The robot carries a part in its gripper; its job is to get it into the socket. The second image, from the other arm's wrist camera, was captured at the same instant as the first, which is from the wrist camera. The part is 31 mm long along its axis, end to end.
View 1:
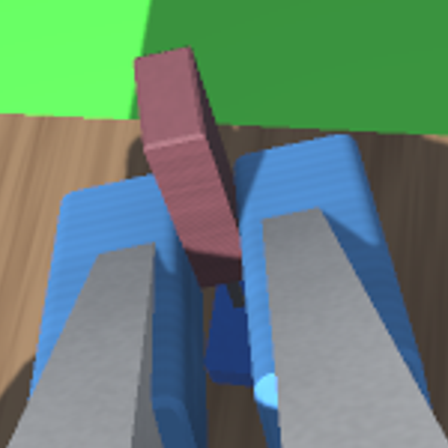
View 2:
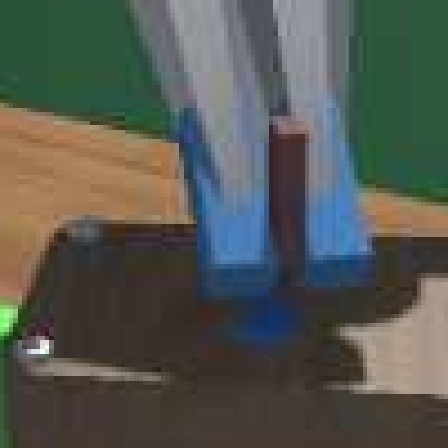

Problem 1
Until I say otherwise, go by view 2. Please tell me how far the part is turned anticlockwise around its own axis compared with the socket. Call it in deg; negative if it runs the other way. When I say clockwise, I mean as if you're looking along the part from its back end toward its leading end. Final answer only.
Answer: +17
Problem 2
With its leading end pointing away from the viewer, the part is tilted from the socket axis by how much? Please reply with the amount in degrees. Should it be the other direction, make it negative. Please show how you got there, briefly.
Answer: If it were straight, the part would be seen about 63° from end-on
It's seen about 63° from end-on
Its back end leans 63 - 63 = 0°
So: 0
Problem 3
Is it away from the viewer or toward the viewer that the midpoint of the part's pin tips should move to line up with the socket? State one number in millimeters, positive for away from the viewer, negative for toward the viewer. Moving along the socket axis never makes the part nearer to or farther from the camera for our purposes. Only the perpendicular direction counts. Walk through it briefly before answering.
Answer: View 2: leading end at (284, 305), socket at (270, 310)
View 1: leading end at (236, 283), socket at (263, 304)
Let g be the gap along the axis, d the offset away from view 2's camera, and s the offset to the right in view 2
s ≈ 2.3 mm
In view 2 it looks 0.9 mm out along the axis: 0.89 g + 0.46 d = 0.9
In view 1 it looks 2.5 mm out along the axis: 0.43 g - 0.84 d + 0.33 s = 2.5
Solving: g = 1.6 mm, d = -1.2 mm
So: +1.2
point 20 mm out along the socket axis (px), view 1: (226, 195)
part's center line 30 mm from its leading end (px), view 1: (170, 102)
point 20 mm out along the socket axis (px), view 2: (271, 198)
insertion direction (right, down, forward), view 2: [-0.04, 0.88, 0.48]
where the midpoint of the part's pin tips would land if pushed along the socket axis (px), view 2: (284, 314)
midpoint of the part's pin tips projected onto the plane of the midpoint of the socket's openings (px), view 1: (239, 291)
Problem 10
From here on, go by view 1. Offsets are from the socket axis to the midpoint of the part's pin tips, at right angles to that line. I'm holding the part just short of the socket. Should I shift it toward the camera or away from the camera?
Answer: I should shift it toward the camera.
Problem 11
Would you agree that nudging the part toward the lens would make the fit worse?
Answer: No
